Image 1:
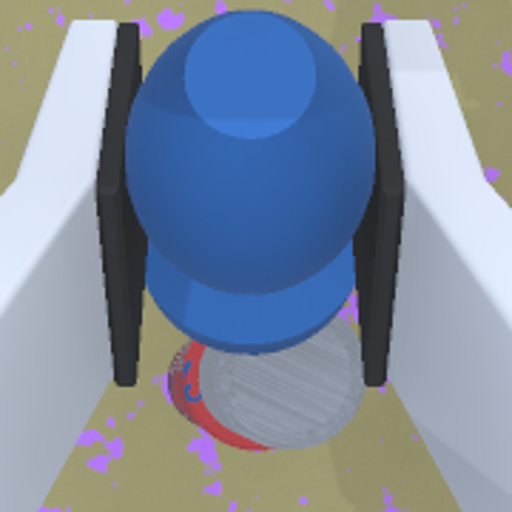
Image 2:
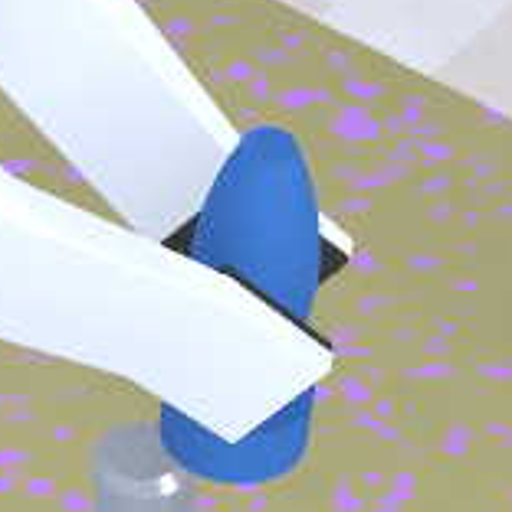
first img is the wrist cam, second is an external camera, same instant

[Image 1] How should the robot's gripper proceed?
Swing the held part's tail end 4 degrees right and 4 degrees toward the bottom of the picture, pivoting on its leading end. Move the held part 4.5 mm right and 13.4 mm toward the bottom of the picture. Then push it straight on.
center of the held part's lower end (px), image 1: (250, 244)
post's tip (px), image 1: (292, 373)
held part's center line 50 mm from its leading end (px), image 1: (250, 112)
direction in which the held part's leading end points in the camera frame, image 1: [0.00, 0.35, 0.94]
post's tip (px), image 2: (143, 451)
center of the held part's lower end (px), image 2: (233, 433)
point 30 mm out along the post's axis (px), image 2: (141, 316)
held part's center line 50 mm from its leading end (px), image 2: (264, 188)
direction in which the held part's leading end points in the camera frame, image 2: [-0.12, 0.74, 0.66]
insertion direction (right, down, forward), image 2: [-0.04, 0.69, 0.72]
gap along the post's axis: 1.3 mm
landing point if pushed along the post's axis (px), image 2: (233, 439)
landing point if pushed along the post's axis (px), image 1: (249, 245)
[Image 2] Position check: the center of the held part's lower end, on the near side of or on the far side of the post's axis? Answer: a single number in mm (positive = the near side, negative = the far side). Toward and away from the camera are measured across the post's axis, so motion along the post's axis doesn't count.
-2.5
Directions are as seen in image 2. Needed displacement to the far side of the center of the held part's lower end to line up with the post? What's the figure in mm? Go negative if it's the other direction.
-2.5
